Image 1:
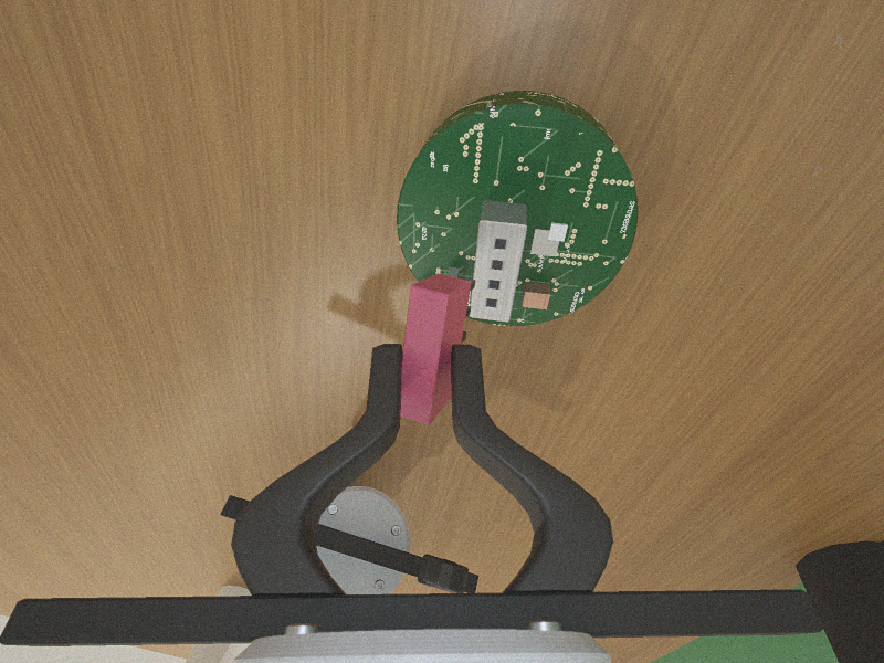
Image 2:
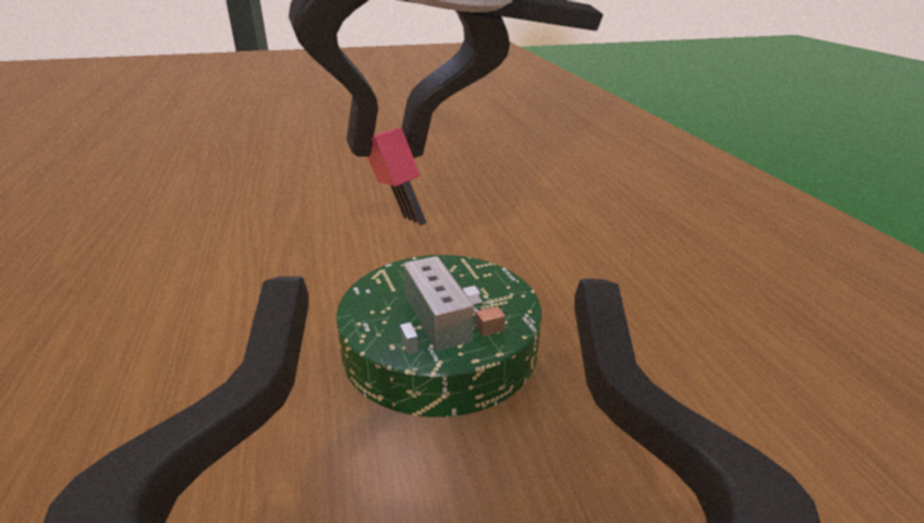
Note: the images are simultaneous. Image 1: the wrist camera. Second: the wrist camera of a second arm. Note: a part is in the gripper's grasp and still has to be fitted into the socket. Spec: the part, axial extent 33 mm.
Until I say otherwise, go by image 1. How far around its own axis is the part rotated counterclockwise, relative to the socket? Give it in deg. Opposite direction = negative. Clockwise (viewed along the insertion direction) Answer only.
0
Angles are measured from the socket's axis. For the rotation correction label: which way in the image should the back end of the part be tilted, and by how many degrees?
Right, 15°
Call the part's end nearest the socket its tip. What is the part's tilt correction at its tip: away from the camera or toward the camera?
The tip needs 20° toward the camera.
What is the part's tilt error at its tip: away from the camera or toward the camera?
The tip is off by 20° away from the camera.
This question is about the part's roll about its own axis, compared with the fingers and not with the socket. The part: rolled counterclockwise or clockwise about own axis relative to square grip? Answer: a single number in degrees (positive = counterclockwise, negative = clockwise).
-7
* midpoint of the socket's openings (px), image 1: (495, 275)
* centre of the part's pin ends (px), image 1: (464, 322)
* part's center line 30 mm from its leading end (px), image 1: (424, 355)
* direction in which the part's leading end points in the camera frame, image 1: [0.37, -0.28, 0.89]
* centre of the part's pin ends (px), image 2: (414, 220)
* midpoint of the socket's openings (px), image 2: (436, 282)
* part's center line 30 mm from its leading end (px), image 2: (381, 141)
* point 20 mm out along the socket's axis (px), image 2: (435, 237)
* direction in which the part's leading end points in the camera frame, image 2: [0.35, 0.89, 0.29]
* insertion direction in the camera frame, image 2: [0.00, 0.86, 0.51]
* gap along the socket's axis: 29 mm
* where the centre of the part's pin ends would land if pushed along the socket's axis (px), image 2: (417, 286)
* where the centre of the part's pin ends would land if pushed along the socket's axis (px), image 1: (473, 272)
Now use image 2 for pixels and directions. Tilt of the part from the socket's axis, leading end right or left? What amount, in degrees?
right, 20°
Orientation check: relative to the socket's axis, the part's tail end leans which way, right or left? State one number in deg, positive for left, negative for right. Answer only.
20
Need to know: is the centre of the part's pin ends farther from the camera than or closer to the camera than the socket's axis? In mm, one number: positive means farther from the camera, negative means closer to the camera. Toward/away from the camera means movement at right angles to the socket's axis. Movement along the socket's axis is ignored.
-2
